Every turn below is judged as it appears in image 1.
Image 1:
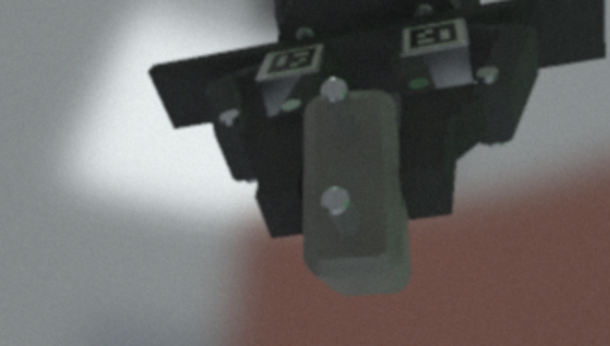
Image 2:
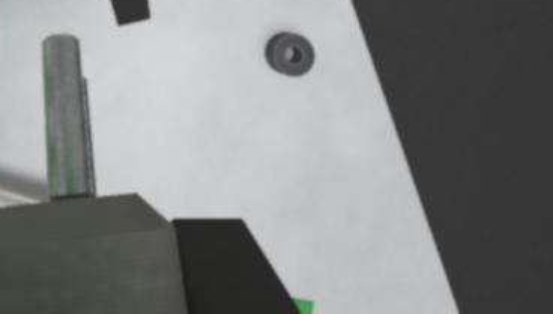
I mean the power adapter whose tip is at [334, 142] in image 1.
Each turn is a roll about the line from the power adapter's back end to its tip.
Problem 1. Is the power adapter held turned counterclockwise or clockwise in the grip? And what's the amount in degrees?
3° clockwise
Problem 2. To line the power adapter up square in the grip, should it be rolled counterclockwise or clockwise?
counterclockwise
